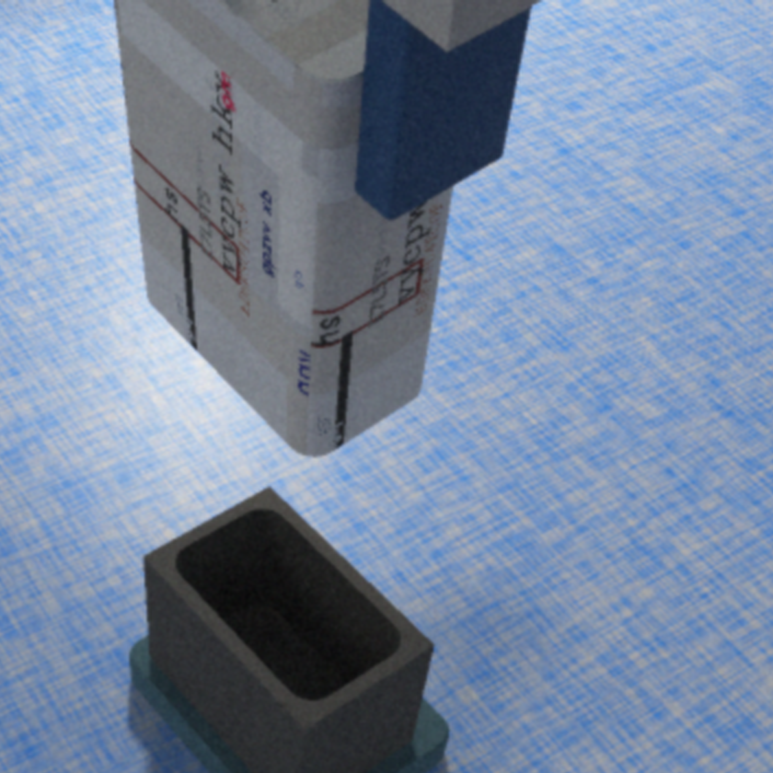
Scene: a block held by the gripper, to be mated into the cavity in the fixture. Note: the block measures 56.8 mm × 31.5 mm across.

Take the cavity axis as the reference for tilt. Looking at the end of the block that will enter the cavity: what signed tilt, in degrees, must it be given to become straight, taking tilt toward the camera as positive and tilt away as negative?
8°
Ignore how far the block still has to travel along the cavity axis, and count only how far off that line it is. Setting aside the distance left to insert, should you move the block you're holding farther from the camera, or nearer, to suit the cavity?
Farther
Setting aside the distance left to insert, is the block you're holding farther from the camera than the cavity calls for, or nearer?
Nearer
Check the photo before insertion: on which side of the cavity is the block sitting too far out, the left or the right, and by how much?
The left, 5 mm
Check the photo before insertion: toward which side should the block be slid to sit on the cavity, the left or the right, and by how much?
The right, 5 mm
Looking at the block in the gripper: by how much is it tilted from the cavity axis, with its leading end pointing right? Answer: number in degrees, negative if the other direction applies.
1
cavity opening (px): (286, 599)
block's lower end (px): (281, 338)
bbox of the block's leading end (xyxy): [135, 223, 433, 467]
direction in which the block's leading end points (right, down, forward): [-0.02, 0.48, 0.88]
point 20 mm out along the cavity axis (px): (289, 549)
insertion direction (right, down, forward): [-0.05, 0.59, 0.81]
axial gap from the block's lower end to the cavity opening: 0.090 m
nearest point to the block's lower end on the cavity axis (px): (306, 327)
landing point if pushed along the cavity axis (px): (266, 610)
